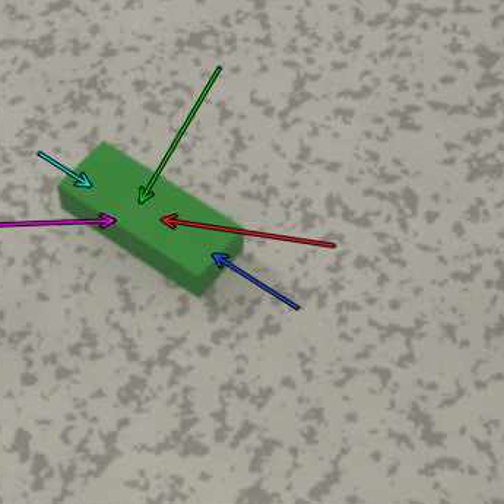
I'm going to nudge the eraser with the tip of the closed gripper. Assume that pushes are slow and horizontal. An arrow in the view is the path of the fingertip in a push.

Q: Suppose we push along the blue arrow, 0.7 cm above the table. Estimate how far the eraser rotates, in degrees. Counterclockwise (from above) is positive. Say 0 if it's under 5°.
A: 0
